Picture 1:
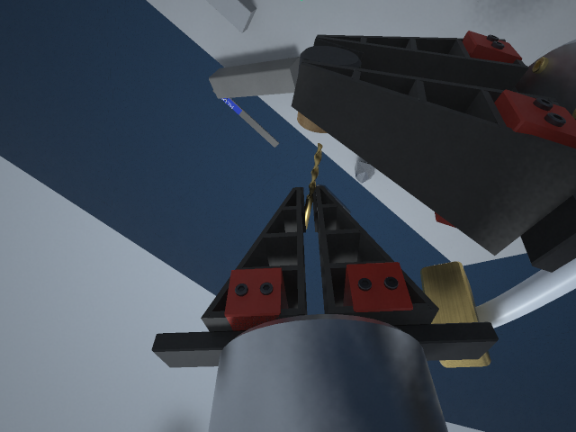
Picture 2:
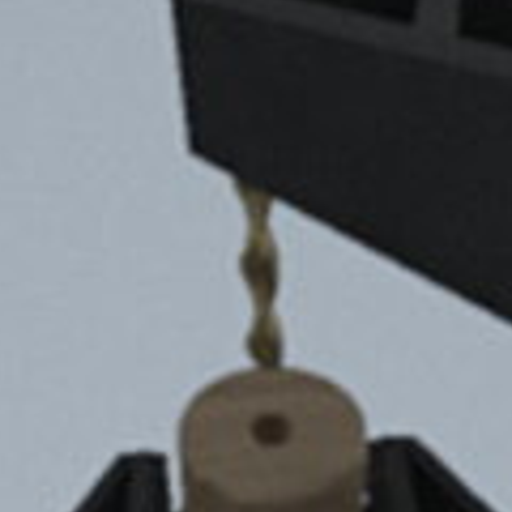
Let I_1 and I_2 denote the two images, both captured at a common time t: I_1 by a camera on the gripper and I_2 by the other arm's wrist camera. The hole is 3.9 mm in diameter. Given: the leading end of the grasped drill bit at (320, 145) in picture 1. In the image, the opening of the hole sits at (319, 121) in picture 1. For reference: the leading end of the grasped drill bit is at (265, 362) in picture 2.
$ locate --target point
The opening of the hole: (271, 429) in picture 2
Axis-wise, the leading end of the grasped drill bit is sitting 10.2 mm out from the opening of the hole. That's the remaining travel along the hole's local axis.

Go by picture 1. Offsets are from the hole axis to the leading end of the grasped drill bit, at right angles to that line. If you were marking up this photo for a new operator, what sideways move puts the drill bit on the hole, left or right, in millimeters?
Left, 1.9 mm
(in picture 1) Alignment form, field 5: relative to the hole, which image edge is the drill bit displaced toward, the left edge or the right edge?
Right edge
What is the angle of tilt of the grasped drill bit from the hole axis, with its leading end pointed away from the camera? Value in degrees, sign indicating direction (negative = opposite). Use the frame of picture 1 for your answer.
-2.4
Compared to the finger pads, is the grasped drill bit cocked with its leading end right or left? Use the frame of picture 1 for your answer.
Right
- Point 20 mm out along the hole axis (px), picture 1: (311, 164)
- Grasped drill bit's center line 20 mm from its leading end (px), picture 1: (313, 181)
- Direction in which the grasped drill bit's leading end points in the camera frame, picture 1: [0.08, -0.66, -0.74]
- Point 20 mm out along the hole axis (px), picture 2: (270, 257)
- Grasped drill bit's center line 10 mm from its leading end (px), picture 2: (259, 270)
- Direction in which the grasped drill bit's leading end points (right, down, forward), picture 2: [0.10, 0.62, 0.78]
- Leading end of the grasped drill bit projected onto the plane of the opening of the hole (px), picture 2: (266, 444)
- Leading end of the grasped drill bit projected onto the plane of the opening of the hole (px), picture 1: (324, 122)
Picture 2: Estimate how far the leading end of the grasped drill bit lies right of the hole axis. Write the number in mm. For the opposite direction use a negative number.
-0.5
